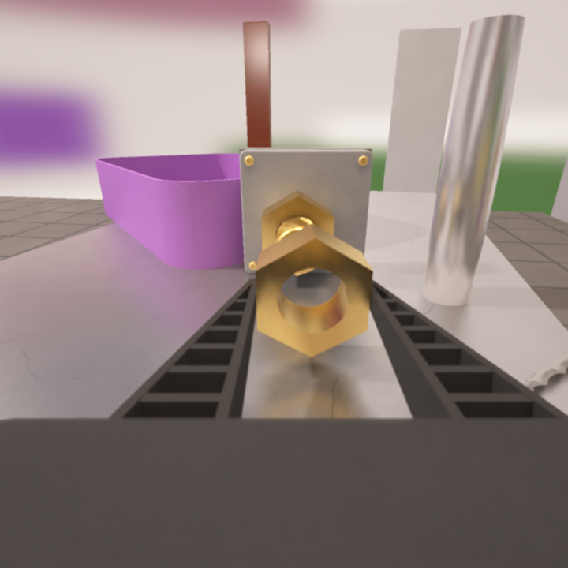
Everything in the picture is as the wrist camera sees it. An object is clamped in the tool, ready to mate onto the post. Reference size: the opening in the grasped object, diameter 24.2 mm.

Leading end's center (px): [309, 279]
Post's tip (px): [299, 251]
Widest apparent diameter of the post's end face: 45 px
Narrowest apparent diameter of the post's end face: 43 px
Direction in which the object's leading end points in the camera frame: [0.00, -0.39, 0.92]
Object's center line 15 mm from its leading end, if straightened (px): [312, 295]
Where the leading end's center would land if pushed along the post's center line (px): [305, 251]
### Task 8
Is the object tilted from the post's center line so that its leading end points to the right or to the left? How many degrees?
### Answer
0.2 degrees right
